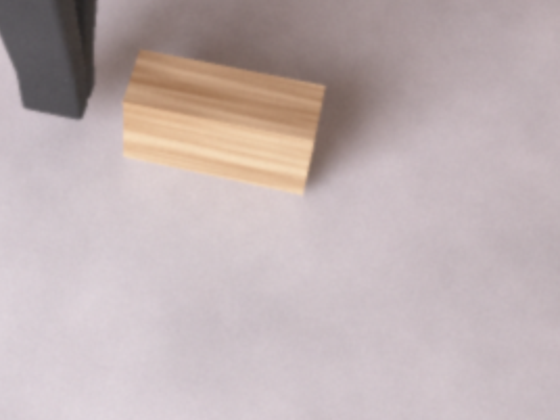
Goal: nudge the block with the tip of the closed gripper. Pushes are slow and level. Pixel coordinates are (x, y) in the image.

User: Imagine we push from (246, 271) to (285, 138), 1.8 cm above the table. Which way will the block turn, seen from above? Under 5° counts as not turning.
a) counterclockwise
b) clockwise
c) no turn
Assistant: a
